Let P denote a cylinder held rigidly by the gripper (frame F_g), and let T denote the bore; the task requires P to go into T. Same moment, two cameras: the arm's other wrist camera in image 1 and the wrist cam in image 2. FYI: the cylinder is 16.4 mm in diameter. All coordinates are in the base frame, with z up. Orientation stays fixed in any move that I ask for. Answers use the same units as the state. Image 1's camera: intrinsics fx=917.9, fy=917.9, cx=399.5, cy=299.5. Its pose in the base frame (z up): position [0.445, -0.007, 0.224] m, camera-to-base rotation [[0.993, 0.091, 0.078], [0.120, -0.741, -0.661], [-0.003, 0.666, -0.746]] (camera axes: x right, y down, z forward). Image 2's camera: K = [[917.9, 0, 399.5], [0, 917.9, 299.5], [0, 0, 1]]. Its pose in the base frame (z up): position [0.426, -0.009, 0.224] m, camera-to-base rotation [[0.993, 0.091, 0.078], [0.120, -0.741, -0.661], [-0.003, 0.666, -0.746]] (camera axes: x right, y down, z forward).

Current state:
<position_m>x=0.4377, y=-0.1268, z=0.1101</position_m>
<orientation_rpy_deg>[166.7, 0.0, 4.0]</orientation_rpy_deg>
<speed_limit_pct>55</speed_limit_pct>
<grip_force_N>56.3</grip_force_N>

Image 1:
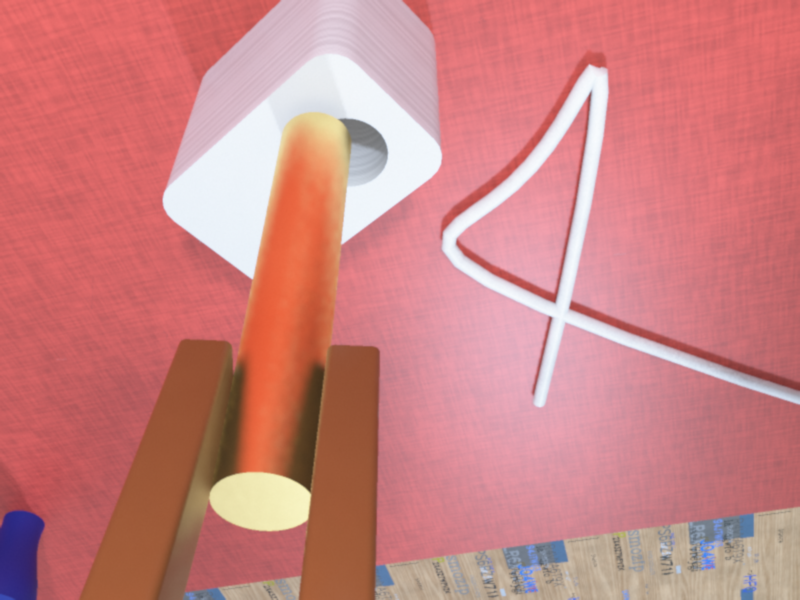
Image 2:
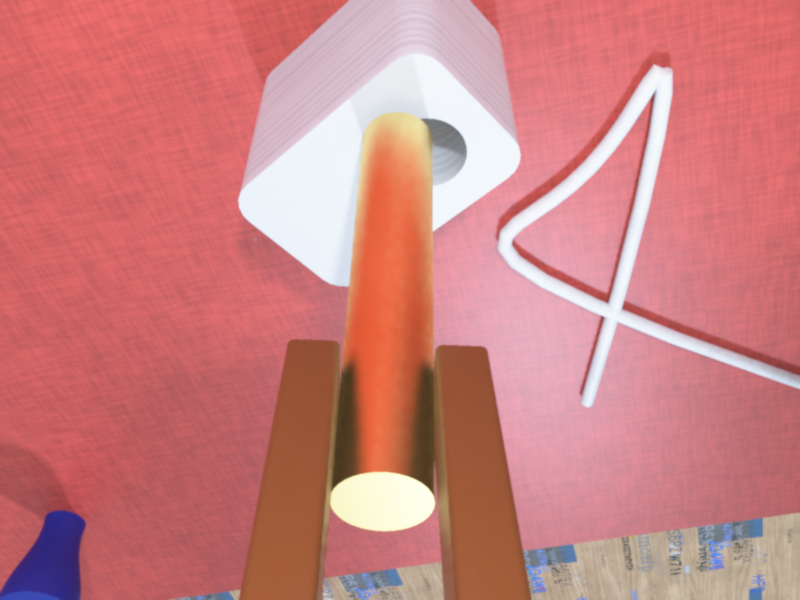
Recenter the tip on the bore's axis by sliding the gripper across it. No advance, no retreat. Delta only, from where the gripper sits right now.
x=0.0076, y=-0.0040, z=0.0000
